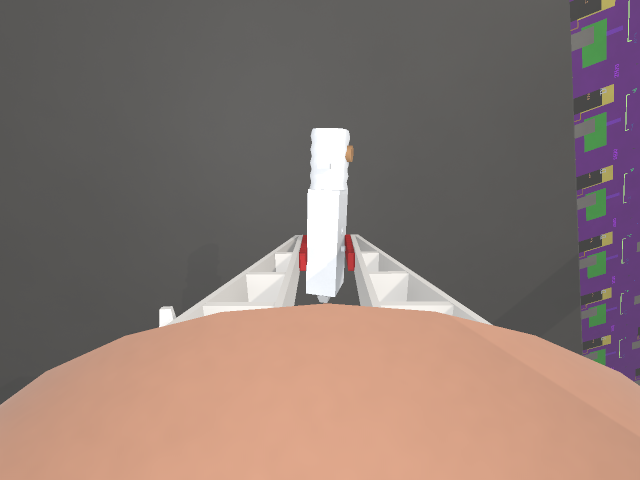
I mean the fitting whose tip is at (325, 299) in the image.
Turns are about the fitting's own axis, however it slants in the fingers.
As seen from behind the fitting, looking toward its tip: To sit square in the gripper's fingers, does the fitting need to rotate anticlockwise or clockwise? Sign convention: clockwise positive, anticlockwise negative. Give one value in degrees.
-14
